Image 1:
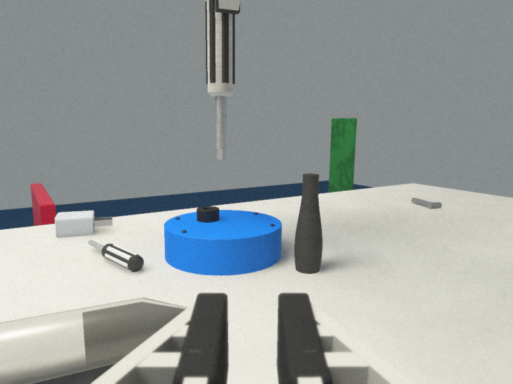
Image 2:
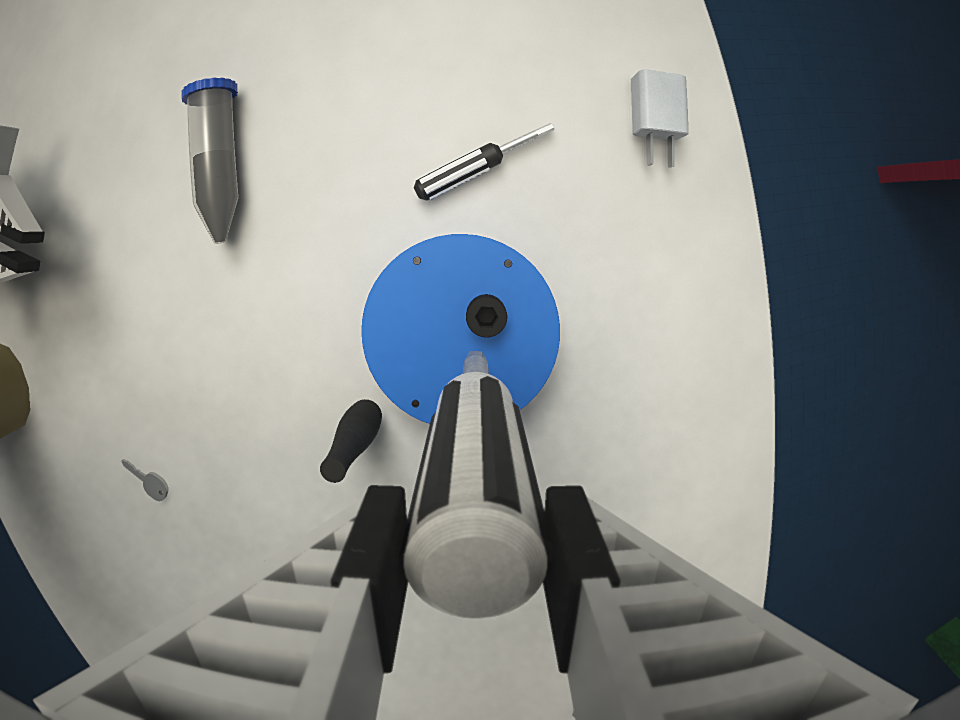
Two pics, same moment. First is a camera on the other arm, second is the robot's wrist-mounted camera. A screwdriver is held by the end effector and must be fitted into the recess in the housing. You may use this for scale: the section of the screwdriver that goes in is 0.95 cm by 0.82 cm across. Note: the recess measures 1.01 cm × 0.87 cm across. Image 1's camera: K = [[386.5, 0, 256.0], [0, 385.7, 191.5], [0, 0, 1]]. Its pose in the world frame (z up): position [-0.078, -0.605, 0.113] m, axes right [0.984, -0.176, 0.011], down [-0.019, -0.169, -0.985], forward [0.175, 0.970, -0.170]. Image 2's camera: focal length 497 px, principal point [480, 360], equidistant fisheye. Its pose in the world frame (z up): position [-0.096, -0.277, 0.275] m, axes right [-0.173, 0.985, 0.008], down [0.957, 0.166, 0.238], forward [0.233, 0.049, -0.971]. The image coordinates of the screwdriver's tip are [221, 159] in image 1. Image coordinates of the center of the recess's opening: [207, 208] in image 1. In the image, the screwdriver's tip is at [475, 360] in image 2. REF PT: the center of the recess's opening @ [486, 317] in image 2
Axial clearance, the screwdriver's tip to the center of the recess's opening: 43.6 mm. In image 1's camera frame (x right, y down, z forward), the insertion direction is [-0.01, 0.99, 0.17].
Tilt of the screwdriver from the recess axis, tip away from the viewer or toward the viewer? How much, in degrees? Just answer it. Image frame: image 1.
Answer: 0.0°

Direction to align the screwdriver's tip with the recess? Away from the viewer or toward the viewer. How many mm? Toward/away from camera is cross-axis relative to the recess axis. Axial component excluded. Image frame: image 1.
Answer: Away, 2.5 mm

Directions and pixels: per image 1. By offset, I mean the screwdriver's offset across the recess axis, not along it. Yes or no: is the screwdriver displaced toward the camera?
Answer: Yes

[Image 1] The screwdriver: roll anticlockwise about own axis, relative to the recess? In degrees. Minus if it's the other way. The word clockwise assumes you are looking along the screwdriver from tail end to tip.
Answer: 1.9

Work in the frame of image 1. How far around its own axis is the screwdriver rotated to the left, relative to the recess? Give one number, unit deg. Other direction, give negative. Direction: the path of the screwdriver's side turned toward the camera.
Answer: -1.9

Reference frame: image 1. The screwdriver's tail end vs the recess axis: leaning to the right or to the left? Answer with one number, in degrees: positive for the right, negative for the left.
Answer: 0.0
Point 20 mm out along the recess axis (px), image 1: [207, 186]
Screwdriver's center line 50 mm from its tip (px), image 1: [220, 101]
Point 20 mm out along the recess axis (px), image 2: [487, 324]
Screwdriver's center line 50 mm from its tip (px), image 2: [475, 400]
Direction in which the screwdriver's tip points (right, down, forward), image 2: [-0.01, -0.24, 0.97]
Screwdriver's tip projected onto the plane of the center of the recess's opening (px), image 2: [475, 339]
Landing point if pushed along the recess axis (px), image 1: [221, 208]
